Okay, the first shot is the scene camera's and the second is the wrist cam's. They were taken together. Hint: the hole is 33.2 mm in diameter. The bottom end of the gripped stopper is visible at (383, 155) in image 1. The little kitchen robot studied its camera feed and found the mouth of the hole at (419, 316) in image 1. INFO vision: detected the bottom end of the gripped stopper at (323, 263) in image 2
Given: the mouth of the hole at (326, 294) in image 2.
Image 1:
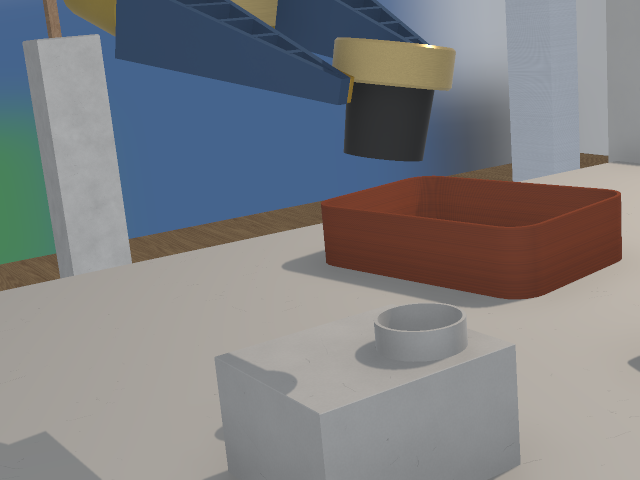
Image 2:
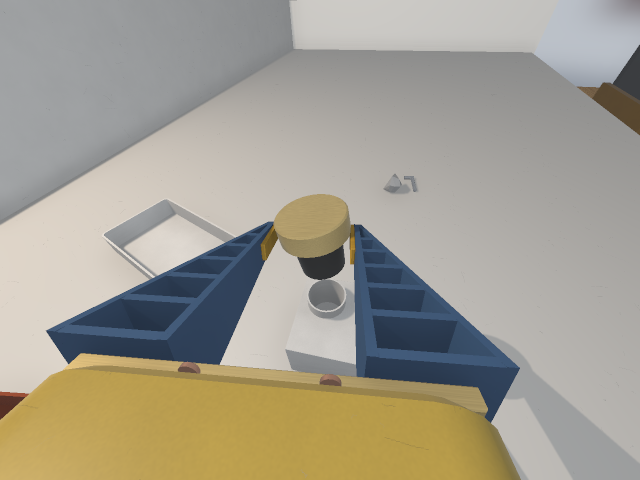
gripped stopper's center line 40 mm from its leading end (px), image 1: (394, 50)
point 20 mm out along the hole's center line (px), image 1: (416, 267)
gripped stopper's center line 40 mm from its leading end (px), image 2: (311, 217)
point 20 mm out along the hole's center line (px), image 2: (326, 281)
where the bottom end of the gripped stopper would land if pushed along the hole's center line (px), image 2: (325, 307)
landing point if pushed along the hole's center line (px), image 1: (394, 310)
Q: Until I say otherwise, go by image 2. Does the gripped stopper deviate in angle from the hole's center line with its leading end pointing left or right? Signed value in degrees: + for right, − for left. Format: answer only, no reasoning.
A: 9.2
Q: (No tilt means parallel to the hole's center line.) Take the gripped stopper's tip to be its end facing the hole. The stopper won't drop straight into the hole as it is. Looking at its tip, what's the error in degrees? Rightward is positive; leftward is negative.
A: +9.2°
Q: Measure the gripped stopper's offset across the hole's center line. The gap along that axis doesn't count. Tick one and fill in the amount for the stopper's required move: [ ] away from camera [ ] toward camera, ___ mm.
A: Away from camera, 14 mm
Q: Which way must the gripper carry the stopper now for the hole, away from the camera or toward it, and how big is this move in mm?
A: Away from the camera, 14 mm.
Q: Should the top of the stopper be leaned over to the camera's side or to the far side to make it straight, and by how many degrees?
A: To the camera's side, 6.0 degrees.
